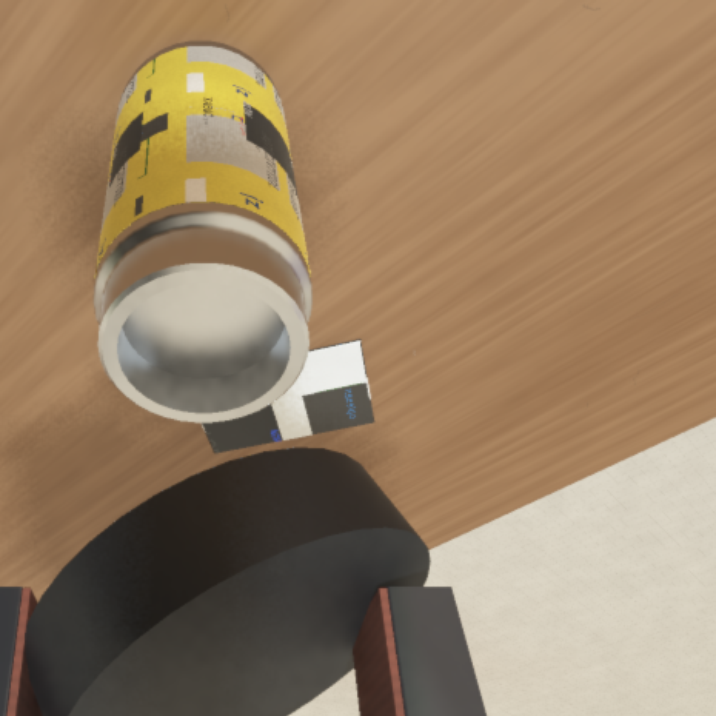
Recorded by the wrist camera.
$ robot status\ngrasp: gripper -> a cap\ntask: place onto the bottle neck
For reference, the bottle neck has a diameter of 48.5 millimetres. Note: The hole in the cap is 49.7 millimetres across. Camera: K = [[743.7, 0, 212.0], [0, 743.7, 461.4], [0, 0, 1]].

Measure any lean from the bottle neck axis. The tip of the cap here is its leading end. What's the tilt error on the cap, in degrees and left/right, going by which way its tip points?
26° left

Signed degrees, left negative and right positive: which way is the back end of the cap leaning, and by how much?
+26°

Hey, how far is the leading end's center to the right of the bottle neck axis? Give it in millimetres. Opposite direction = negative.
1

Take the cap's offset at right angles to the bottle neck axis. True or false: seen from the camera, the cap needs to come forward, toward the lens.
False

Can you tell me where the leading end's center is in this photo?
[210, 586]

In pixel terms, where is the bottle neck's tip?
[203, 354]

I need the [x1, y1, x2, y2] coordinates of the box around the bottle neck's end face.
[102, 269, 305, 422]

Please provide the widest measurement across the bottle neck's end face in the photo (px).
203

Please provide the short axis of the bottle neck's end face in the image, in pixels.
152

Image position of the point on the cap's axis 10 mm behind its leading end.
[243, 644]

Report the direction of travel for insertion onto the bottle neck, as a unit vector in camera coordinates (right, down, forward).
[-0.02, -0.77, 0.63]

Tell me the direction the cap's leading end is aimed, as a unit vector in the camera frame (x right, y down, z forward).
[-0.45, -0.69, 0.56]

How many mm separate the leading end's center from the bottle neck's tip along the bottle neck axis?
74 mm

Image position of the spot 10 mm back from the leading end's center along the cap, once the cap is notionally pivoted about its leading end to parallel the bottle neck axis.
[211, 652]

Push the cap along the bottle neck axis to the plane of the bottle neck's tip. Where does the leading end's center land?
[205, 268]
